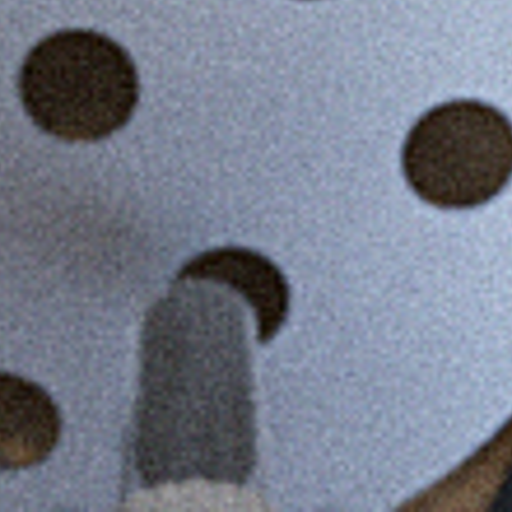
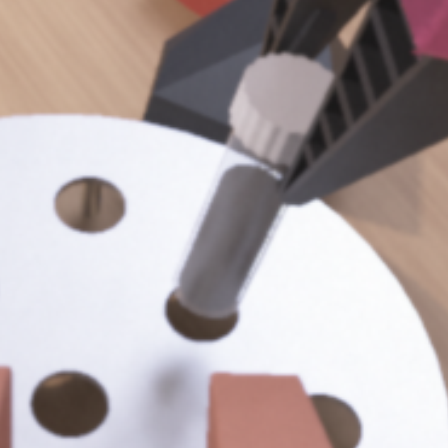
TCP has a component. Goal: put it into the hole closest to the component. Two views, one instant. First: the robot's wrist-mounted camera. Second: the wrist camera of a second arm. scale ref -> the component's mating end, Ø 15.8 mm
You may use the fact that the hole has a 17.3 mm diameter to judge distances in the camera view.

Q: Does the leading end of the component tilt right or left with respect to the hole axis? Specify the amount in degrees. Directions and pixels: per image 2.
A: left, 9 deg
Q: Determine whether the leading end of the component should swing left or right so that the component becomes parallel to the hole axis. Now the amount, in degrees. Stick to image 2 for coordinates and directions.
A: right, 9 deg
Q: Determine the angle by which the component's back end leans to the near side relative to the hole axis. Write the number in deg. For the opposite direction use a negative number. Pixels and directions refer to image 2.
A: -4
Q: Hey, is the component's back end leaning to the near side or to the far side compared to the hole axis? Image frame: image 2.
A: far side
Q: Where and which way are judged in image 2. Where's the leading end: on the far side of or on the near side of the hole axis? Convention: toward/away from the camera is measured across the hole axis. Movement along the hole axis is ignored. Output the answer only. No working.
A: near side
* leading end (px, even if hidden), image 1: [193, 325]
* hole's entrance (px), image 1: [229, 300]
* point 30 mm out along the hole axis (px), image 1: [233, 375]
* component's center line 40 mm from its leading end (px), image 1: [195, 496]
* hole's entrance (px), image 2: [202, 311]
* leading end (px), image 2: [206, 290]
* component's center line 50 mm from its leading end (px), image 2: [281, 126]
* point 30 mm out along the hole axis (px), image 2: [218, 227]
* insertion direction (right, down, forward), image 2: [-0.04, 0.48, 0.87]
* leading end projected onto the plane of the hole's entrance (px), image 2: [199, 329]
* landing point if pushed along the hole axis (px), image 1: [194, 291]
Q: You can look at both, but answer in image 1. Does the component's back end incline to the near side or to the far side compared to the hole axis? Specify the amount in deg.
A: far side, 9 deg
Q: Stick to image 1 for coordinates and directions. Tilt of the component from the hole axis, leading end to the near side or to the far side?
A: near side
